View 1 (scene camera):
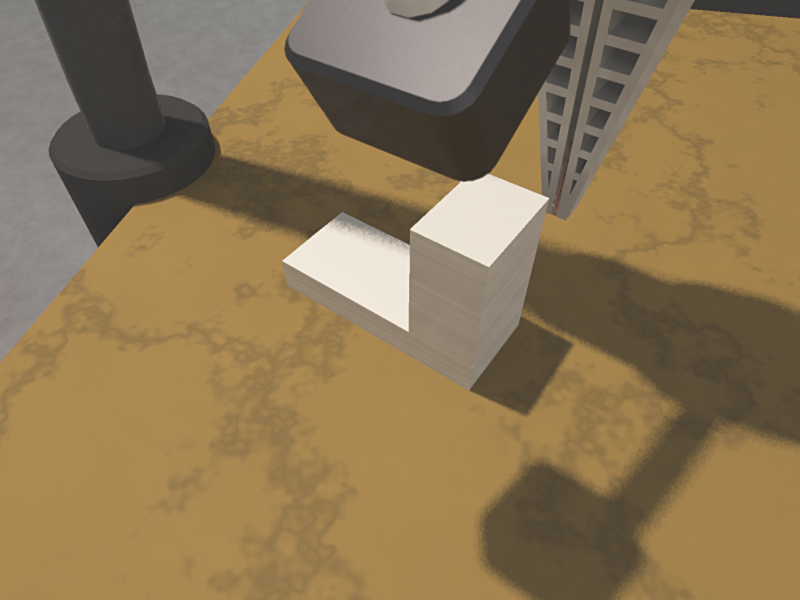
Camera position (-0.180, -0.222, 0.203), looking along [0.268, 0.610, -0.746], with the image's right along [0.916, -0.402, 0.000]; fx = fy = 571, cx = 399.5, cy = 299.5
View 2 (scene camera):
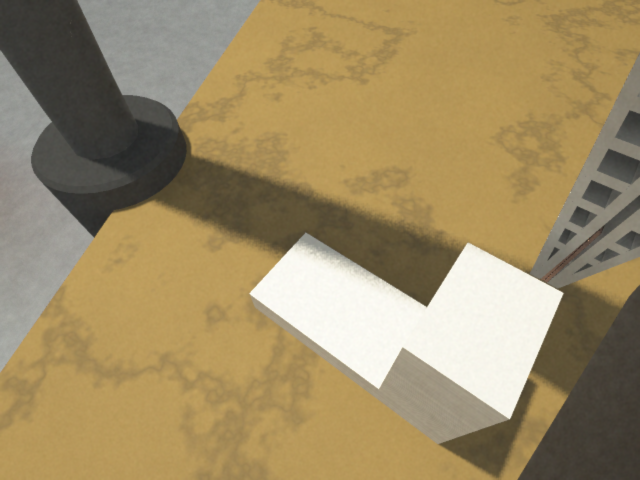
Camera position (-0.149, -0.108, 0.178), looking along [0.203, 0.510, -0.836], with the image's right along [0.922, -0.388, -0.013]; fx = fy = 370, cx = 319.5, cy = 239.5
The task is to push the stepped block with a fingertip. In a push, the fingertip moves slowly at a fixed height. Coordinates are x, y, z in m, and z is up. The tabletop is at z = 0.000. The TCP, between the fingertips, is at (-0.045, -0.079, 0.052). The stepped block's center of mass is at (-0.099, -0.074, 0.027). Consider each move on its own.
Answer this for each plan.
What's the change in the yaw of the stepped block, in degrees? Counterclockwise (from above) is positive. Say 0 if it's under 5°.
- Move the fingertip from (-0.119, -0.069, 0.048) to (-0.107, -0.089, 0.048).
10
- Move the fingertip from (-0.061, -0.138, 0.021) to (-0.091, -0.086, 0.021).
0
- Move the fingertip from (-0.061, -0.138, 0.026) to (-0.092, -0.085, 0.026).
0
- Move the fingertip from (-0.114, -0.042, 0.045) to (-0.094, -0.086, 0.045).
0
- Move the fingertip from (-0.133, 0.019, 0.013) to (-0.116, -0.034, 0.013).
0
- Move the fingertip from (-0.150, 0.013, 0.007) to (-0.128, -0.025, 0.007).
0
